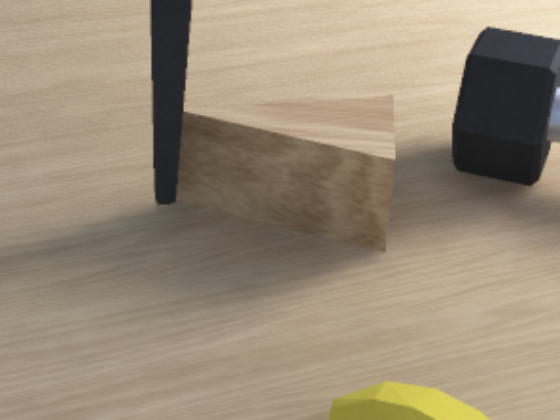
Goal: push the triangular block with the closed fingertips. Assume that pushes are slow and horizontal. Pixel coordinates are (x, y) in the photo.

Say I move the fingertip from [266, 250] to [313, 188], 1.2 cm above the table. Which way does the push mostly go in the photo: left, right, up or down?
up

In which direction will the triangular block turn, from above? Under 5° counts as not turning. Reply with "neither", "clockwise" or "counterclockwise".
neither
